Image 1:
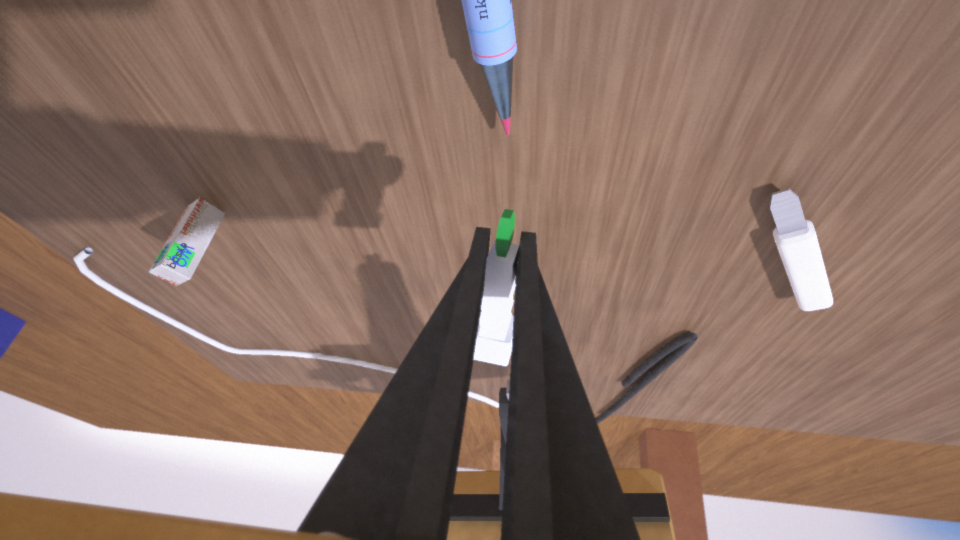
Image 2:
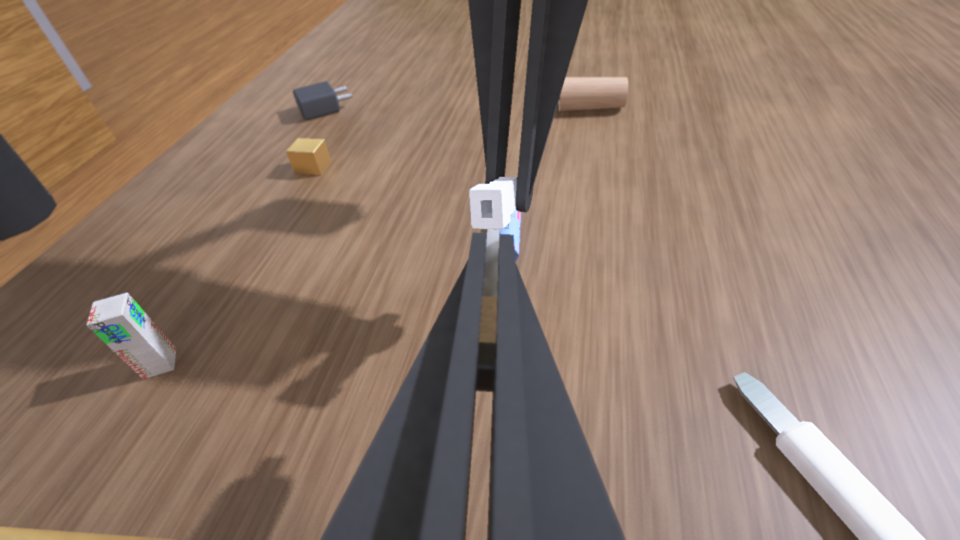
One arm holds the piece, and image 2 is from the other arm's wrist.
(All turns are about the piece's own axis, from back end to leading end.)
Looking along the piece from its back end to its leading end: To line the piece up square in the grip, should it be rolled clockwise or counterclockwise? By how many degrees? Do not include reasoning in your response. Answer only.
counterclockwise, 7.8°
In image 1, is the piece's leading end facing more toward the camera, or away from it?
away
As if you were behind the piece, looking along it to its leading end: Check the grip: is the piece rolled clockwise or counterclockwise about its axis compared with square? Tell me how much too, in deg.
clockwise, 7.8°
